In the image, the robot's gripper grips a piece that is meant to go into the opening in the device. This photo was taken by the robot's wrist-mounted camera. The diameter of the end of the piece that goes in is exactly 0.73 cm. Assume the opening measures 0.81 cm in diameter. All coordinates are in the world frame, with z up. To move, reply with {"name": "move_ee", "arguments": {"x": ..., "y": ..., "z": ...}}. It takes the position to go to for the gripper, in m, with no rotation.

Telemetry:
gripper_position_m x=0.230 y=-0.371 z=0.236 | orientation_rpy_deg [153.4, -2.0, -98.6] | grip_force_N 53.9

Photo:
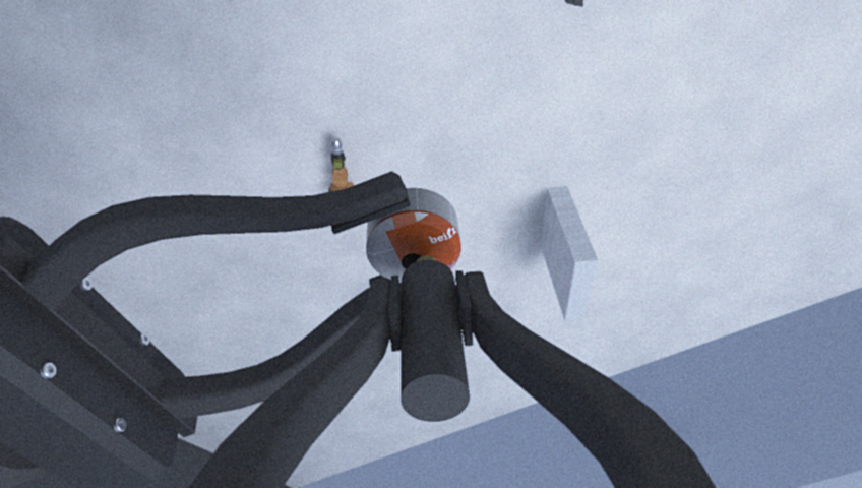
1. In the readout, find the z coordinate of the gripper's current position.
0.236 m
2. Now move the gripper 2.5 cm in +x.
{"name": "move_ee", "arguments": {"x": 0.255, "y": -0.371, "z": 0.236}}
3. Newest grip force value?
53.9 N
